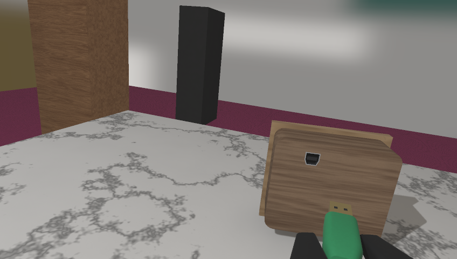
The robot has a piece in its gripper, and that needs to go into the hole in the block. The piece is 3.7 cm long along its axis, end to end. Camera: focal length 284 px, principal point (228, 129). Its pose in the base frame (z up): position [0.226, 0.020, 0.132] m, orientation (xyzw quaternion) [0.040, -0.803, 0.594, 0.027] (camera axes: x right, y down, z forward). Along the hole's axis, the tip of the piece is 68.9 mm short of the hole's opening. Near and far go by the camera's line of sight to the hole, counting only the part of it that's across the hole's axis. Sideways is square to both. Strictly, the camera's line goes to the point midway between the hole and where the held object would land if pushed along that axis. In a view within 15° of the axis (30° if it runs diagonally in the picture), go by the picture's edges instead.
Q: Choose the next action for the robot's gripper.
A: Swing the piece's tail end 8° to the right and 10° away from the viewer, pivoting on its tip. Roll it 2° clockwise, as seen from its tail end. Move the piece 2.7 mm to the left and 4.7 mm away from the viewer. Then slide it straight in.
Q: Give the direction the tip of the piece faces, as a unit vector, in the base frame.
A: [-0.31, -0.95, -0.08]
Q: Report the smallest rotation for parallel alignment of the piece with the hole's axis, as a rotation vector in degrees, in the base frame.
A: [-5, 0, 12]
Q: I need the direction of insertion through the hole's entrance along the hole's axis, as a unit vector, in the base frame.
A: [-0.10, -0.99, 0.00]
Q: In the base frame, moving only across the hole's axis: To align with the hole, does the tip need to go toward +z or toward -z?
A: -z
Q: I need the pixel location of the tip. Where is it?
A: (338, 210)
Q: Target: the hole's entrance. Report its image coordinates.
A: (312, 159)
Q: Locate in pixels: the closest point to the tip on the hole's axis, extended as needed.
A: (336, 222)
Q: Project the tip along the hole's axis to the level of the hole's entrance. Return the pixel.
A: (313, 151)
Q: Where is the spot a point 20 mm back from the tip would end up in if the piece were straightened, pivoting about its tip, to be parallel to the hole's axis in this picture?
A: (352, 243)
